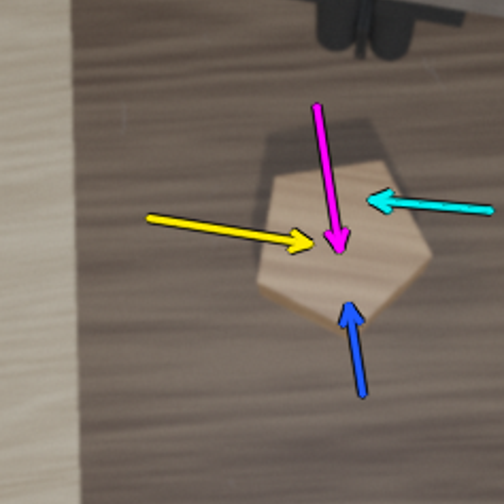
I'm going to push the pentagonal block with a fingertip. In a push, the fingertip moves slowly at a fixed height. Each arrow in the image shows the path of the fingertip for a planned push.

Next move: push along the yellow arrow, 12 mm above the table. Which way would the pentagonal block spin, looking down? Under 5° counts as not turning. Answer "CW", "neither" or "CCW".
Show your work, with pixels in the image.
The push goes from (149, 218) to (309, 243).
In the image, it goes mostly right.
The center of mass is at (339, 249).
The push's line passes through the center of mass.
Pushing right, through the center of mass, slides it with almost no turn.
Answer: neither
